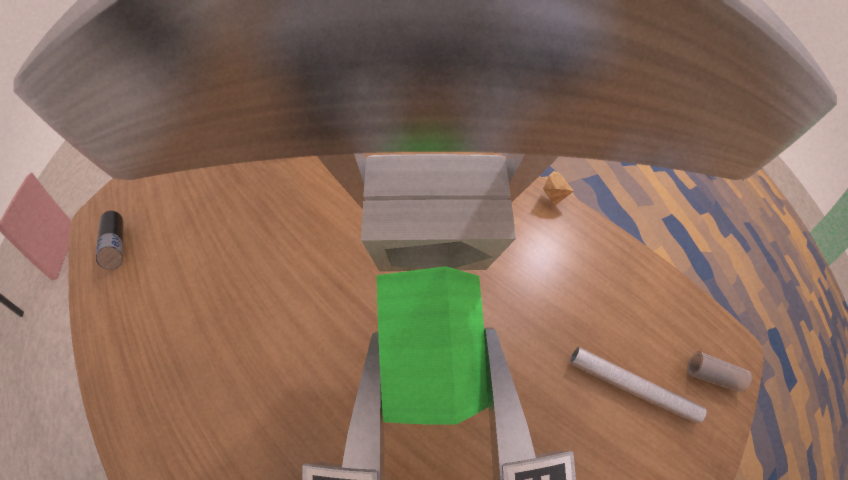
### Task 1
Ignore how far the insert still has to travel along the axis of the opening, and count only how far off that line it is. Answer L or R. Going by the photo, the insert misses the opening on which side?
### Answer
L
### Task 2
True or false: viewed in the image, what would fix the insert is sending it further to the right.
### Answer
True
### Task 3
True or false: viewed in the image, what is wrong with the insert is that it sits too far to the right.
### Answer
False
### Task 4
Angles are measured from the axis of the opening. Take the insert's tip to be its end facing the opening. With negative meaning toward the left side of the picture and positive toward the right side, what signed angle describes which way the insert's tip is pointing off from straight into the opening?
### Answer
-2°
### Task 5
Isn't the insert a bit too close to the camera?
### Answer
Yes
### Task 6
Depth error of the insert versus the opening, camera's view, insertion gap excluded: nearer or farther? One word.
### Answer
nearer
